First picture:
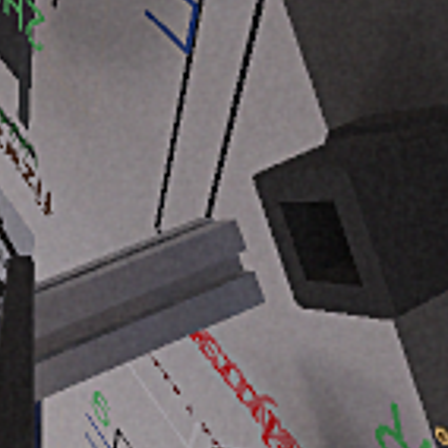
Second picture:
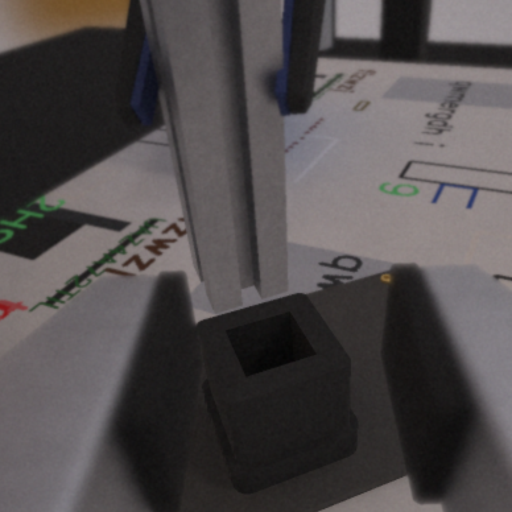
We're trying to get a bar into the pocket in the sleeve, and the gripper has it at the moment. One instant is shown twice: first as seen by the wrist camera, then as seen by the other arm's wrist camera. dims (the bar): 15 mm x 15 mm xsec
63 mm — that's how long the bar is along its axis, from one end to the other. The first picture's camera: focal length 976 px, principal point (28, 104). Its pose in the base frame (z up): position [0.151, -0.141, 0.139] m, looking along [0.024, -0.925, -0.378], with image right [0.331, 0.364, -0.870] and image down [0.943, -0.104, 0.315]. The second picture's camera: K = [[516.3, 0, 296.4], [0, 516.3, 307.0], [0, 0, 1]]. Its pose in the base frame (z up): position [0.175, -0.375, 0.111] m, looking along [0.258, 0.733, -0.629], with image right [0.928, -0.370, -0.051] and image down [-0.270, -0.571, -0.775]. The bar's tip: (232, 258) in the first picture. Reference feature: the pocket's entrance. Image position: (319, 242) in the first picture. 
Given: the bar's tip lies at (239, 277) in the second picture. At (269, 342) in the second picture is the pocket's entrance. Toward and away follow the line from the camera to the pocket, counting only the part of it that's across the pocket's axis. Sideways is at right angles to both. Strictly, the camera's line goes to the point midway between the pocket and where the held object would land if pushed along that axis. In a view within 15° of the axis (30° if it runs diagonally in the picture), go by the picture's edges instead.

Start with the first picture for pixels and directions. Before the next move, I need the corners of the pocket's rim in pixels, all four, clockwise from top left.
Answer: (278, 201), (333, 200), (363, 286), (306, 280)
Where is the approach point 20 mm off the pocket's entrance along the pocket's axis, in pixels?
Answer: (234, 283)
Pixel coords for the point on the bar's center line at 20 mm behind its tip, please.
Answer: (132, 299)
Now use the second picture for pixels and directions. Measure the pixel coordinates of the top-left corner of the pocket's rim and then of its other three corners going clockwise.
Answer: (225, 330), (290, 311), (316, 354), (245, 377)
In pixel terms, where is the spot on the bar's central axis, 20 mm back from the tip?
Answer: (229, 193)
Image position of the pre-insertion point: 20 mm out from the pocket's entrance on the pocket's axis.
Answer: (261, 269)
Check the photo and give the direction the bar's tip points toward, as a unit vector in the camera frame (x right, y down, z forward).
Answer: [0.00, 0.69, 0.73]
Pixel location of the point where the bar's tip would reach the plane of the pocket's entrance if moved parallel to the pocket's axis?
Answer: (249, 346)
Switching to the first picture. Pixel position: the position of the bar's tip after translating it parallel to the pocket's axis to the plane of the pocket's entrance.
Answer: (313, 219)
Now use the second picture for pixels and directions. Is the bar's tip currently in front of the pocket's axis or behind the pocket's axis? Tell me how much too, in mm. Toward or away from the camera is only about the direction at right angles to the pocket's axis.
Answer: 0.5 mm in front
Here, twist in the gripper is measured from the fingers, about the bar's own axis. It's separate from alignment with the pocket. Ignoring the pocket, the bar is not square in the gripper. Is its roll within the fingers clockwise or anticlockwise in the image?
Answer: Anticlockwise
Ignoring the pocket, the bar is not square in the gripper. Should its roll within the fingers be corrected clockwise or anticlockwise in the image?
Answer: Clockwise
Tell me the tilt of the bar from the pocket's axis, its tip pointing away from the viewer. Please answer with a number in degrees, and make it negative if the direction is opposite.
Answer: 7.9
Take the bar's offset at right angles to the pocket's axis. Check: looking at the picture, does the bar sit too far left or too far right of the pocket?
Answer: Too far left
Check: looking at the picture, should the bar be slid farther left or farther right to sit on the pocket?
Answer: Farther right
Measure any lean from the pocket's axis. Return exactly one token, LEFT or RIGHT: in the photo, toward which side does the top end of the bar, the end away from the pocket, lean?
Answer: RIGHT
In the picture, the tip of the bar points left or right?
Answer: left
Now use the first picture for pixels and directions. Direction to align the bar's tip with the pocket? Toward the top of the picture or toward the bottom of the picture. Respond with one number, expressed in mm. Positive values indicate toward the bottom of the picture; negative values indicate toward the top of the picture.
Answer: 4.2
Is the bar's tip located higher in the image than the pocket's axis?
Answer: Yes
